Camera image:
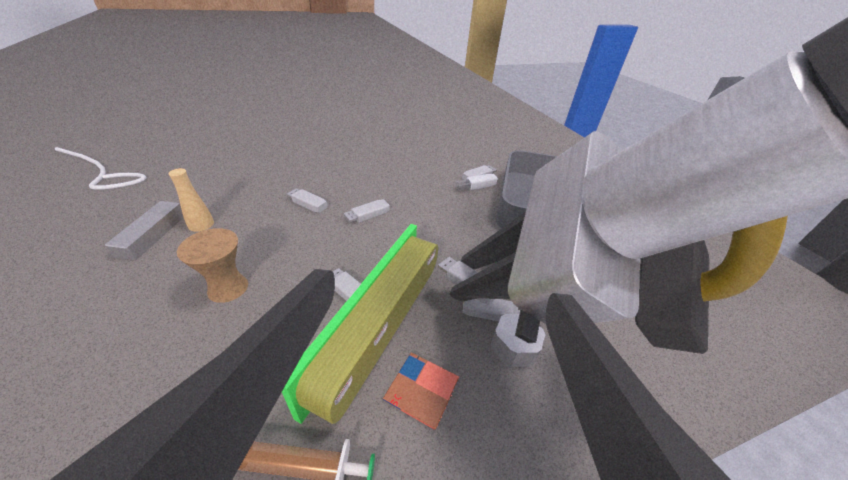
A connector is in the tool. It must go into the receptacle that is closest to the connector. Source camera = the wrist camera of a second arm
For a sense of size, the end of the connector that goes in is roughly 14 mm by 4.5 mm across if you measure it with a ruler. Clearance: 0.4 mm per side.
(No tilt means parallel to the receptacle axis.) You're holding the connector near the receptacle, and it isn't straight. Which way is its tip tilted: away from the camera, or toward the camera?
away
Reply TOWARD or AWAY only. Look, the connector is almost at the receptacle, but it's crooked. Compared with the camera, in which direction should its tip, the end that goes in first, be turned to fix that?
TOWARD
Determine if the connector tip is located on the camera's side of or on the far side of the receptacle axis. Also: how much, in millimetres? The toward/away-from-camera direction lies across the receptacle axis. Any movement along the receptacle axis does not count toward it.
Can't tell exactly from this view: probably between 10.0 mm to the camera's side and 4.0 mm to the far side. I'd look again from closer, or from another side.
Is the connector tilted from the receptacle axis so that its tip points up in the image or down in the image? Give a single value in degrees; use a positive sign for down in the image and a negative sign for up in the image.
-13
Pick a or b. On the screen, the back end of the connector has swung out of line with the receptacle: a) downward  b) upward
a
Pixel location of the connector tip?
(442,262)
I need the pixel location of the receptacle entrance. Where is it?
(431,257)
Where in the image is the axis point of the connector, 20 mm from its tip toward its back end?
(464,276)
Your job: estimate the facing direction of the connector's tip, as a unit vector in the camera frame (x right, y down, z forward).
[-0.75, -0.50, 0.44]
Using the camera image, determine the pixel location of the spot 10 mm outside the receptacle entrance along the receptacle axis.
(443,262)
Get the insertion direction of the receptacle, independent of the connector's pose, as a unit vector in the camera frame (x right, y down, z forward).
[-0.90, -0.31, 0.30]
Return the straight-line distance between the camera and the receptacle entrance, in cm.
26.5 cm
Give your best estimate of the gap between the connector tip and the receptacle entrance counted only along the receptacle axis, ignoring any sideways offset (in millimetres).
10.3 mm
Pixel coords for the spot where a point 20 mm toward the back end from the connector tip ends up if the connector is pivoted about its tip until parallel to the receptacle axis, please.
(467,271)
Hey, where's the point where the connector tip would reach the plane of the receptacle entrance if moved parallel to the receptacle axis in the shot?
(430,258)
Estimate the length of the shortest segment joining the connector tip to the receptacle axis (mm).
2.4 mm
